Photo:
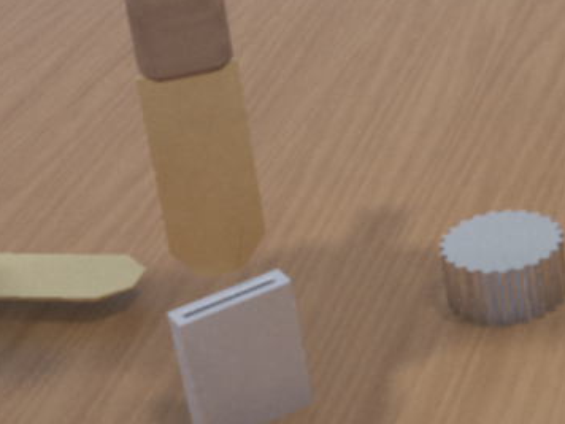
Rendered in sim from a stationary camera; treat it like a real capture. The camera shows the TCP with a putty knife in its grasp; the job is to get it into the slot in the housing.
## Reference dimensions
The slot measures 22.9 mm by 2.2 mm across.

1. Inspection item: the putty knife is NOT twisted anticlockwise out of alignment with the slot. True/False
True
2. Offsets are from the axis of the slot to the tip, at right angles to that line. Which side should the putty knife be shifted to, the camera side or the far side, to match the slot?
The camera side, 1.5 mm.
